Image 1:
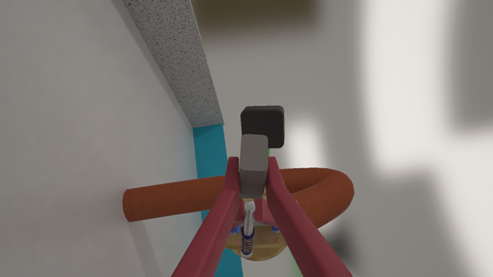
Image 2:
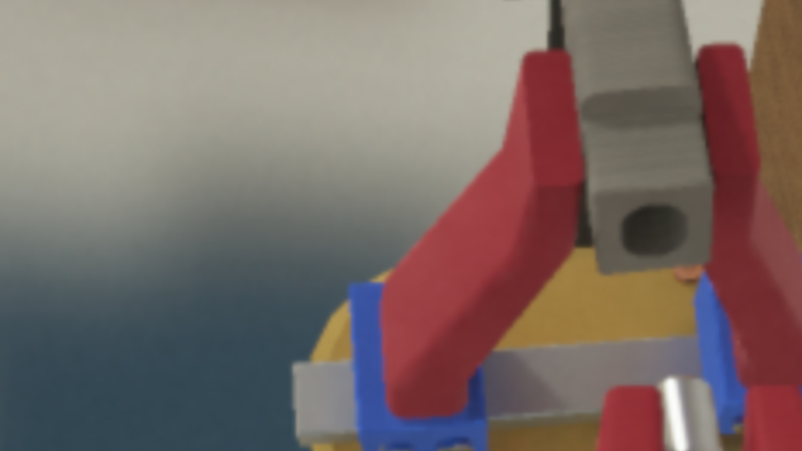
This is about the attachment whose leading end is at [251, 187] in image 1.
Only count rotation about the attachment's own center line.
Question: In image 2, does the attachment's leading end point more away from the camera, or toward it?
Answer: Toward
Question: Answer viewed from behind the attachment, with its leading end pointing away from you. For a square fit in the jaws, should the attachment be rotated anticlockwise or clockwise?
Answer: Anticlockwise
